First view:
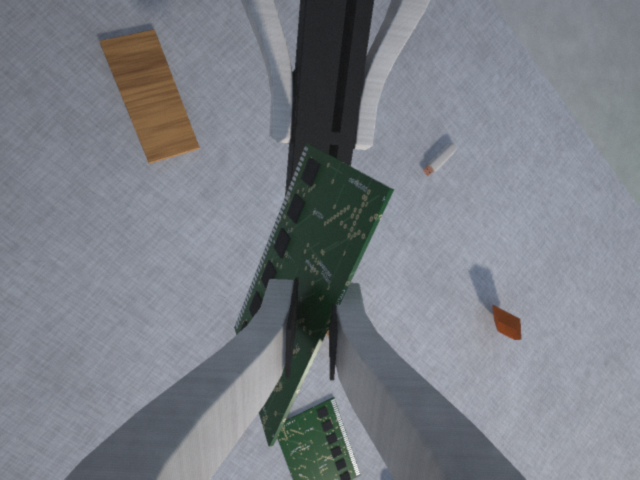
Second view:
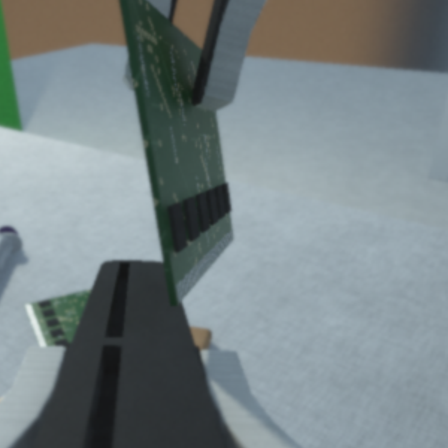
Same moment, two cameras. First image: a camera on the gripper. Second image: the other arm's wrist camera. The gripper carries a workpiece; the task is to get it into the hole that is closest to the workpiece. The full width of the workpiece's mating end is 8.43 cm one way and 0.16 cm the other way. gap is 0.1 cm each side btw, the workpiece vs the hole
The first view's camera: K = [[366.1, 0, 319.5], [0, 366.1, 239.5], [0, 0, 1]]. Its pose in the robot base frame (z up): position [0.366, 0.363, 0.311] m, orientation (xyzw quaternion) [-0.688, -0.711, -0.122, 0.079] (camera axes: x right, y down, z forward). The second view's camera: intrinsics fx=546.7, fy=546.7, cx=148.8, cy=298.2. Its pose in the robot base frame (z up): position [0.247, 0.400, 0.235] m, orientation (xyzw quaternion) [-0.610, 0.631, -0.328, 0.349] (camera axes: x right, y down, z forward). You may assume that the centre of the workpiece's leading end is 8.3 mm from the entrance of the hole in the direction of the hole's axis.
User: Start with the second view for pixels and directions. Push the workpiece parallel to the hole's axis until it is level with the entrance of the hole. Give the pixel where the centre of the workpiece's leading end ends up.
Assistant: (208, 294)
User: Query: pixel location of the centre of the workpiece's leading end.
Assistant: (210, 264)
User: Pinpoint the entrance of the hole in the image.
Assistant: (120, 289)
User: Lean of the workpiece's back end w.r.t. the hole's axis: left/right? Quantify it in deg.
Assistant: left, 12°
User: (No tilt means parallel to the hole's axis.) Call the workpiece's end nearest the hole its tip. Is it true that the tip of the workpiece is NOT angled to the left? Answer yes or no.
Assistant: yes
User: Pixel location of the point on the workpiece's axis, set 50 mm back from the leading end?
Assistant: (181, 69)
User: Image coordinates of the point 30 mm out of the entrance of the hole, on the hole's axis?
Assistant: (122, 179)
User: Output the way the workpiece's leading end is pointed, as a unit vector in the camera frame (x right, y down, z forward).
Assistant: [0.17, 0.96, 0.21]
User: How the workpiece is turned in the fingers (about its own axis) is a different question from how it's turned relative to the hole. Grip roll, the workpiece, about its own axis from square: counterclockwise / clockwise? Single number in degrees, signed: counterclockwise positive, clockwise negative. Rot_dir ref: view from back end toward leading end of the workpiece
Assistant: -22
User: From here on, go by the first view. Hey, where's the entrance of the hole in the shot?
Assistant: (322, 243)
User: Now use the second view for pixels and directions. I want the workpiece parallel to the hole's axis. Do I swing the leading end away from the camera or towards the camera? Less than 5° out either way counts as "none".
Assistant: none
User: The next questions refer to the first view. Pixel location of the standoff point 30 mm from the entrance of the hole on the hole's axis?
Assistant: (337, 275)
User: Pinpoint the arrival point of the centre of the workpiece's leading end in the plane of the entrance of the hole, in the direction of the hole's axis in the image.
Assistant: (268, 234)
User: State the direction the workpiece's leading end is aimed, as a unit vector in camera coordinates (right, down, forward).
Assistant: [-0.37, -0.40, 0.84]
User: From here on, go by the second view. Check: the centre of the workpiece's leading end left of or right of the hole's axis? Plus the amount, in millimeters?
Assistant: right, 24 mm
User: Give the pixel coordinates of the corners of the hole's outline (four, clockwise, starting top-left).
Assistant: (119, 261), (130, 262), (122, 337), (104, 337)
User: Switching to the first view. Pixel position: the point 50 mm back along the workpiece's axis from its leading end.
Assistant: (312, 311)
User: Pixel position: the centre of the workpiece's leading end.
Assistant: (269, 242)
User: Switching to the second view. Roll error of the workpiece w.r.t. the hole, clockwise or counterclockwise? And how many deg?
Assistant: clockwise, 17°
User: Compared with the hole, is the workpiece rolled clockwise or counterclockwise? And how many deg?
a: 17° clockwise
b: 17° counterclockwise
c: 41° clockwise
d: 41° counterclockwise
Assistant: a
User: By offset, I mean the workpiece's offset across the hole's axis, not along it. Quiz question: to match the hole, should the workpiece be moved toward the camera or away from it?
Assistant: Away from it
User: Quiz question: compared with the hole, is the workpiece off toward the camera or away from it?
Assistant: Toward it
